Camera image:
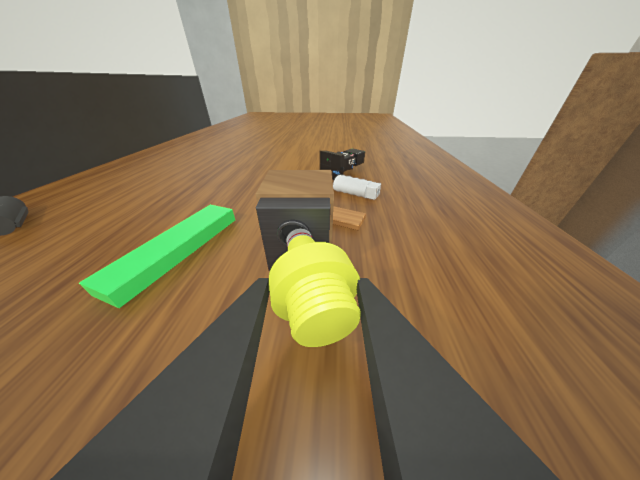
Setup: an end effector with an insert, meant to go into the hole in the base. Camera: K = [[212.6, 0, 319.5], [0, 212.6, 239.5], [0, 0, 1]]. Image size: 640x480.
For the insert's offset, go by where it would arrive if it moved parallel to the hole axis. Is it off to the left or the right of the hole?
right
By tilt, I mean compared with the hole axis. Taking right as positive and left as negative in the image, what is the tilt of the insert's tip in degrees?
-16°
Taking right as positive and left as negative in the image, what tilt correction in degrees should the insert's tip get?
16°
